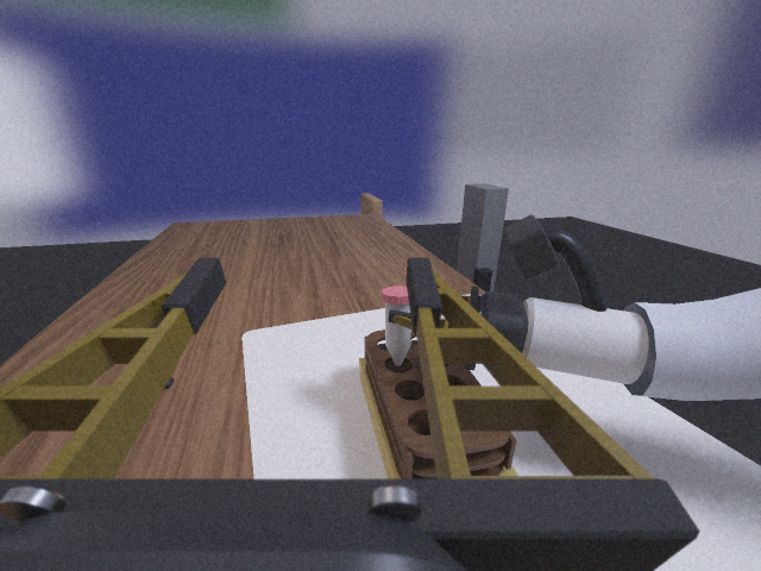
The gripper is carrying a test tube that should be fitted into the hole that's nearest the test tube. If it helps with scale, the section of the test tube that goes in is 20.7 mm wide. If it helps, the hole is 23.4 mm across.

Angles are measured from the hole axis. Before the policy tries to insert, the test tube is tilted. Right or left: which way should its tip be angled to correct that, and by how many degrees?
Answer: Left, 2 degrees
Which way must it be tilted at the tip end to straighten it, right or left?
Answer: left
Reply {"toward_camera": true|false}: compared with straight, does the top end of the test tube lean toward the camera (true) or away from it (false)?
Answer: {"toward_camera": false}
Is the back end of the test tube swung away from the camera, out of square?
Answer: Yes
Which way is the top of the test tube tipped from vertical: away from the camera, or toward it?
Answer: away
